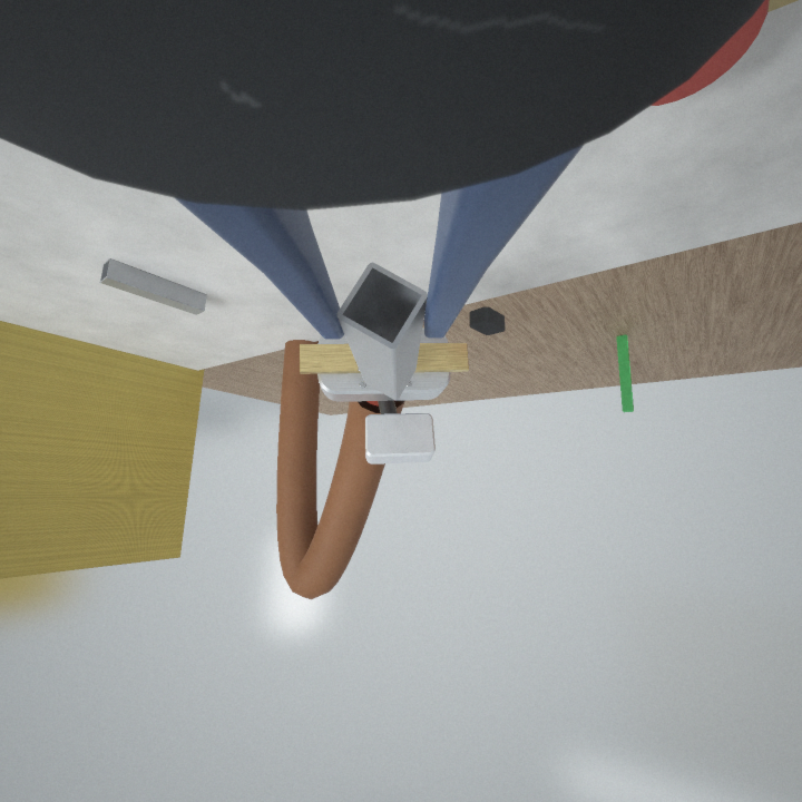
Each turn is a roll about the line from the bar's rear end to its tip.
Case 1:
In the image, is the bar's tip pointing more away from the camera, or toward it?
away
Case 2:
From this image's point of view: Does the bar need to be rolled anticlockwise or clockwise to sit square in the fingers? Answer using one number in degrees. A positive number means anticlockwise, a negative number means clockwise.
31.2
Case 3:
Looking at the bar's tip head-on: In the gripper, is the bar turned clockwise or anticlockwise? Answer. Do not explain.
anticlockwise
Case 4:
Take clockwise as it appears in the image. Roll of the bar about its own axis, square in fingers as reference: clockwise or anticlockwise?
clockwise
